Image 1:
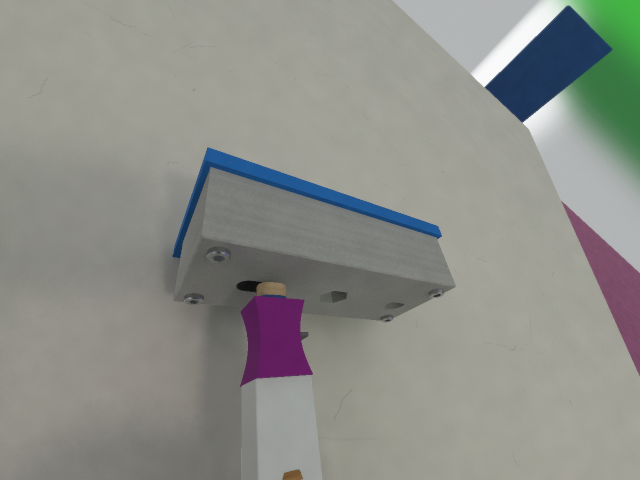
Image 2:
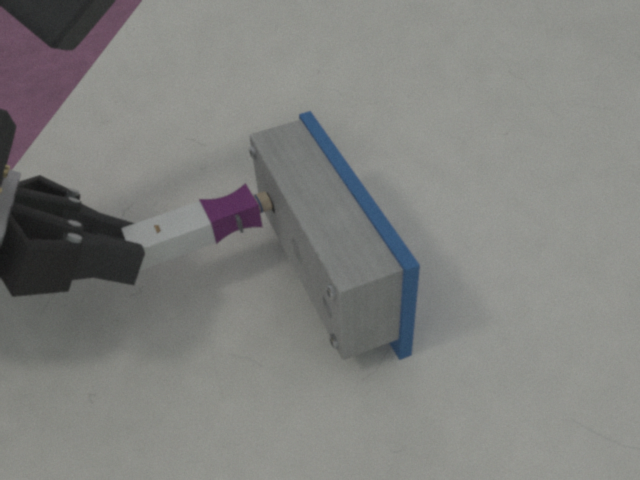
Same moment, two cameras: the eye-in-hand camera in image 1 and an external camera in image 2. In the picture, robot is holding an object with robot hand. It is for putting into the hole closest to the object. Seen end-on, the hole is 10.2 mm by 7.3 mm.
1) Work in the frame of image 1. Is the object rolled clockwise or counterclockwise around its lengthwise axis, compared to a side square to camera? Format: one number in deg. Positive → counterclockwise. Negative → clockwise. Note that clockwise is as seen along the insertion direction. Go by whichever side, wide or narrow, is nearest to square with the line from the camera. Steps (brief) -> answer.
Across its tip, its midline runs from (258, 284) to (283, 287)
Square to the camera, that would run from (257, 287) to (285, 285)
So it's rolled about 24° clockwise
Answer: -24
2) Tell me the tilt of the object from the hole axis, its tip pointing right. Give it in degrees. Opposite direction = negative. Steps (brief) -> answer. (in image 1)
Tip at (271, 286)
30 mm back along its center line: (277, 396)
If it were straight, that would be at (273, 396)
The difference has a component of 3.5 px right
At about 4.07 px/mm, that's 3.5 / 4.07 = 0.9 mm
Its rear end leans asin(0.9 / 30) = 2° that way, so its tip points left
Answer: -2
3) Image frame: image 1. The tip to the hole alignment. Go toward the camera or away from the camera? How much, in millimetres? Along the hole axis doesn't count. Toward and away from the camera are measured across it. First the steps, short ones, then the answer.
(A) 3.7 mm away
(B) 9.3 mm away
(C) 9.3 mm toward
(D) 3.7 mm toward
Image 1: tip at (271, 286), hole at (253, 286)
Image 2: tip at (268, 200), hole at (270, 202)
Let g be the gap along the axis, d the offset away from image 1's camera, and s the offset to the right in image 1
s ≈ 5.5 mm
In image 1 it looks 0.0 mm out along the axis: 0.9 g + 0.43 d - 0.01 s = 0.0
In image 2 it looks -1.4 mm across the axis (down is positive): 0.93 d + 0.37 s = -1.4
Solving: g = 1.8 mm, d = -3.7 mm
Answer: A
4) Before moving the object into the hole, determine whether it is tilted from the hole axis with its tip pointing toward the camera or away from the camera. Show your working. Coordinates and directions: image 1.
If it were straight, the object would be seen about 65° from end-on
It's seen about 67° from end-on
Its rear end leans 67 - 65 = 2° away from the camera, so its tip points toward the camera
Answer: Toward
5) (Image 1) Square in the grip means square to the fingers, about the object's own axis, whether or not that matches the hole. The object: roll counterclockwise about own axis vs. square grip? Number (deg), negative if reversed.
-24
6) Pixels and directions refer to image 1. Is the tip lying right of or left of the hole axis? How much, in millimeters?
Right, 5.5 mm
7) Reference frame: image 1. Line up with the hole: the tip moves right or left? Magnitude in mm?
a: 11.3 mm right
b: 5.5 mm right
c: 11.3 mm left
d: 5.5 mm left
d
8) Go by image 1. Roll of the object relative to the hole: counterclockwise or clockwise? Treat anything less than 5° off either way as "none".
none
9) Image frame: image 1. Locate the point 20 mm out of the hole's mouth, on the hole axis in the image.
(252, 352)
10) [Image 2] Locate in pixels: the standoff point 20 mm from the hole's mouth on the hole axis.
(225, 217)
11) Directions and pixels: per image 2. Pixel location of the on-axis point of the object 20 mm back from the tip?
(222, 216)
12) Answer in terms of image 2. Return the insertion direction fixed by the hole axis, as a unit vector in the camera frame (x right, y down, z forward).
[0.92, -0.31, 0.23]
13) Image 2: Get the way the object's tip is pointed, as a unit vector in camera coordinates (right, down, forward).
[0.91, -0.35, 0.25]
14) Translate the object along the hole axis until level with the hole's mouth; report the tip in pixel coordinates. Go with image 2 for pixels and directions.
(272, 198)
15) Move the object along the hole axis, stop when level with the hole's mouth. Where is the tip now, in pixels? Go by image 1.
(271, 280)
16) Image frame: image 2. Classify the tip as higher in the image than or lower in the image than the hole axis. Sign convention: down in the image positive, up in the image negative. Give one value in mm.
-1.4
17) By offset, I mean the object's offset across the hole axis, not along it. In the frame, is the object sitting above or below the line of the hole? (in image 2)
Above
